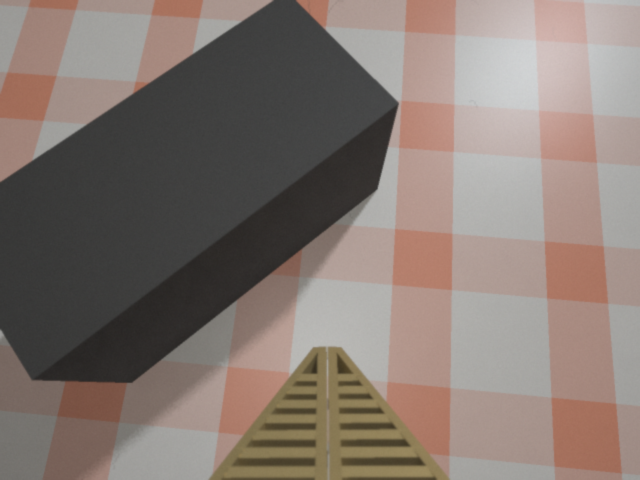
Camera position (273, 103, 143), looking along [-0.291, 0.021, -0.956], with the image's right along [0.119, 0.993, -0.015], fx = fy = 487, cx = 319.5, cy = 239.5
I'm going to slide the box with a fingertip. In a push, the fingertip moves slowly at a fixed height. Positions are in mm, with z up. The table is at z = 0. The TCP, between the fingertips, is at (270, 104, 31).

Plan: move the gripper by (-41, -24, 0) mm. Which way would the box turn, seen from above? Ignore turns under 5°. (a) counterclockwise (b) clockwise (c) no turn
c
